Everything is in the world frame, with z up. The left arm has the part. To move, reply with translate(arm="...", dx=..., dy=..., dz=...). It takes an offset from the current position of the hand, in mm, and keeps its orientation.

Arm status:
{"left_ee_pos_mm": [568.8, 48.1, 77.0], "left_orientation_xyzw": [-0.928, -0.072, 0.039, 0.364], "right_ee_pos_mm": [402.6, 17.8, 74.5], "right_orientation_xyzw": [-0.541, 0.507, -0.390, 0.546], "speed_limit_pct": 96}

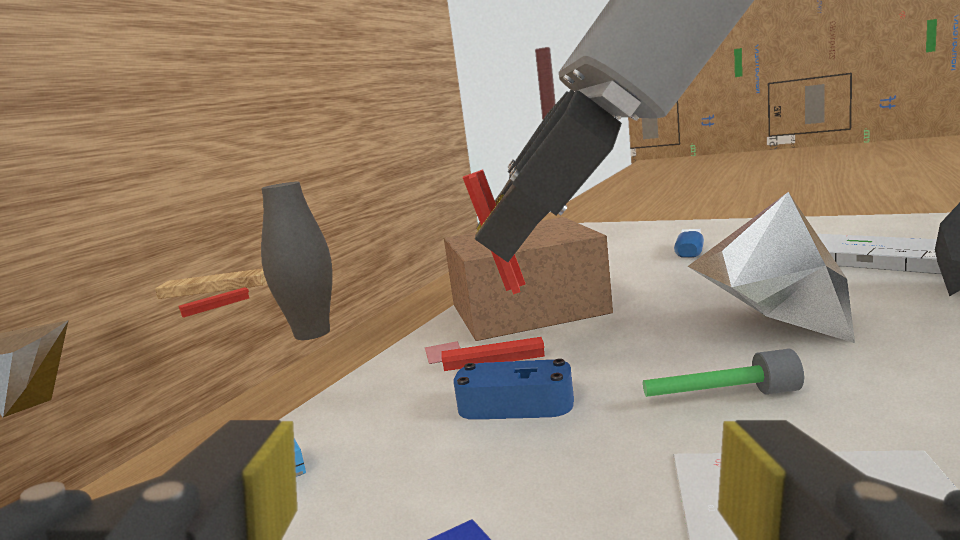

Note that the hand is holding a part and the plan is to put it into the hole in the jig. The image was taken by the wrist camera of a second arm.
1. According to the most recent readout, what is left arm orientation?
[-0.928, -0.072, 0.039, 0.364]
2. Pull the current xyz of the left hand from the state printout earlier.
[568.8, 48.1, 77.0]
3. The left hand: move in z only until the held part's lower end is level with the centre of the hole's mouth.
translate(arm="left", dx=0.0, dy=0.0, dz=-38.2)
